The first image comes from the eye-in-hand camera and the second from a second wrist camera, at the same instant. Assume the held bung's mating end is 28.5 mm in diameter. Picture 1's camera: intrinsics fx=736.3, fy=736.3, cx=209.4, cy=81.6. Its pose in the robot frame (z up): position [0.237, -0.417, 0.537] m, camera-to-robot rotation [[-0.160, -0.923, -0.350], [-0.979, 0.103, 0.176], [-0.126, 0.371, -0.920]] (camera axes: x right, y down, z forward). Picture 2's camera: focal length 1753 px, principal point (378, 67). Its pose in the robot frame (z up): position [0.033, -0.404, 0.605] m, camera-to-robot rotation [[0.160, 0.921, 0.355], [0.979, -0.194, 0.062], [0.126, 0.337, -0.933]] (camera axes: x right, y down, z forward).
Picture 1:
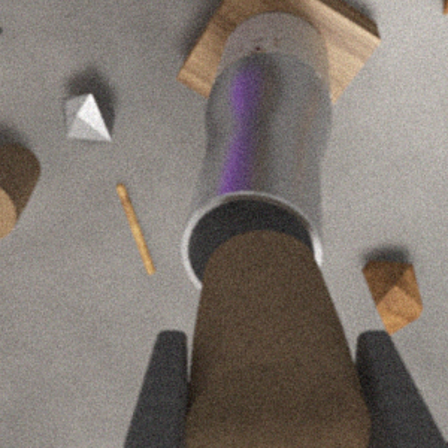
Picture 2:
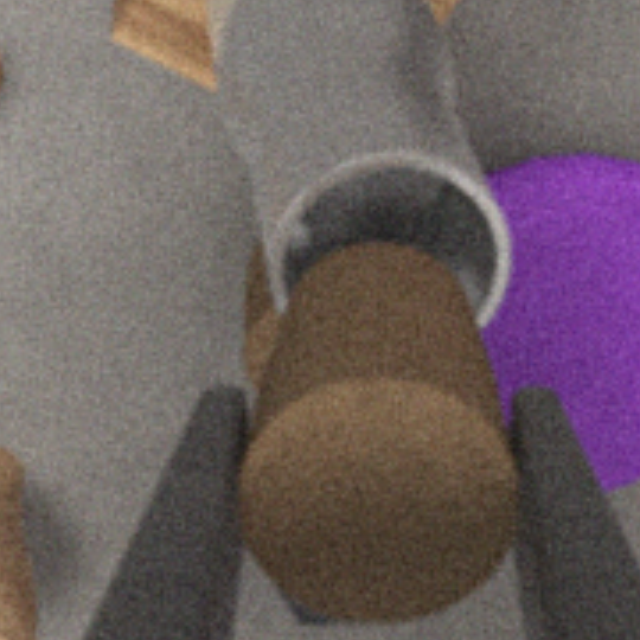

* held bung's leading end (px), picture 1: (261, 279)
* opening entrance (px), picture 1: (250, 255)
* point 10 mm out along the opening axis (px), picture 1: (247, 282)
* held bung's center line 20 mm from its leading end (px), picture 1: (268, 348)
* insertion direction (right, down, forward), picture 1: [0.13, -0.37, 0.92]
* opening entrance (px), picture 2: (391, 267)
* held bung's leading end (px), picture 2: (378, 330)
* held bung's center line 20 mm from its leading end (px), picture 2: (378, 411)
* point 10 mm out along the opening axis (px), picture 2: (401, 301)
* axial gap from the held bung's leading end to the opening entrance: 12.3 mm
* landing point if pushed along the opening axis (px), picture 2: (367, 286)
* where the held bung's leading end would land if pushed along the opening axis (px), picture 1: (265, 246)

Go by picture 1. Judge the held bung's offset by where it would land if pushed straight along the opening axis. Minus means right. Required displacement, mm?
3.0 mm

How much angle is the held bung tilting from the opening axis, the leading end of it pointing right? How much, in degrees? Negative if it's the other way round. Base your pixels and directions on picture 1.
-7

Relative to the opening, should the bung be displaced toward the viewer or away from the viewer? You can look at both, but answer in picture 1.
Away from the viewer
